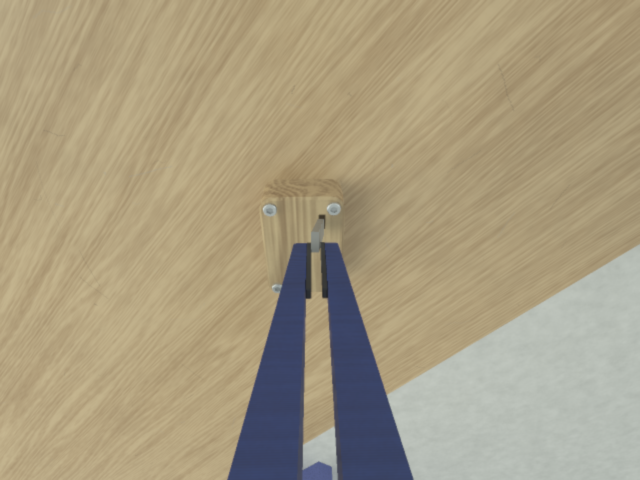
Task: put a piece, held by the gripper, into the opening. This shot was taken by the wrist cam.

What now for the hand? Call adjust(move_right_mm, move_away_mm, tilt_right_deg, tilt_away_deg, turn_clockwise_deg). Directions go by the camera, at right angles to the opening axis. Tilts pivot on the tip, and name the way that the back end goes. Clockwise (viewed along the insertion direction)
adjust(0.9, -1.0, 4, 23, 0)
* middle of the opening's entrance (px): (322, 221)
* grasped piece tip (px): (320, 227)
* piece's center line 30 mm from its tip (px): (316, 239)
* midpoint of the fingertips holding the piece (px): (315, 246)
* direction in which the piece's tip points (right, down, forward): [0.06, -0.20, 0.98]
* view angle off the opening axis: 31°
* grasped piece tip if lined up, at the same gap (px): (322, 225)
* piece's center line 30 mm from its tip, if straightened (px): (322, 266)
